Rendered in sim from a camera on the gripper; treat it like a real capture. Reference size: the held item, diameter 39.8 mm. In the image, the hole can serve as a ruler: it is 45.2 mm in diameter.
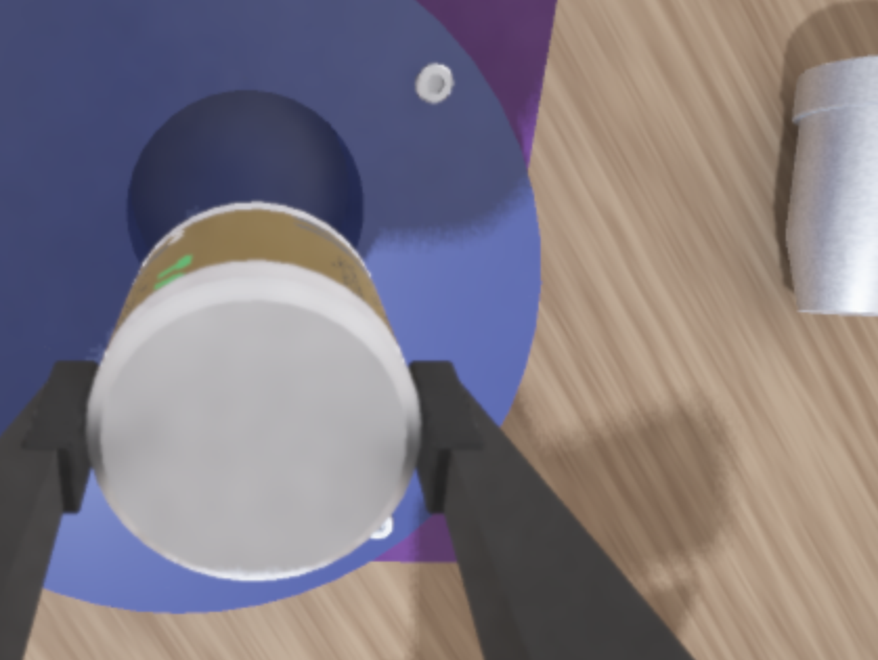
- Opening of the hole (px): [246, 214]
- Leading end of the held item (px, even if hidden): [253, 325]
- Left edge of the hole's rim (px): [126, 216]
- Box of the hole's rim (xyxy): [127, 90, 363, 326]
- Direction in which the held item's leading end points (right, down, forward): [0.00, -0.41, 0.91]
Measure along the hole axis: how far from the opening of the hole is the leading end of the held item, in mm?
Hard to tell when looking along the axis: about 30 to 50 mm. A side view would settle it.
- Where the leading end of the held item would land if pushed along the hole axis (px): [240, 260]
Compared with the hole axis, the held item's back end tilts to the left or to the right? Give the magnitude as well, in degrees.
Left, 4 deg
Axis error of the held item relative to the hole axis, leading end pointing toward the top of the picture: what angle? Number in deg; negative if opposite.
-1
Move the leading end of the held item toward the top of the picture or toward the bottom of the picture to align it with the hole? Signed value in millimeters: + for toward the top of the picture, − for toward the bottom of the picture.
+9
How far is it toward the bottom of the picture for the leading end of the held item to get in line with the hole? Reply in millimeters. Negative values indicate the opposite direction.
-9
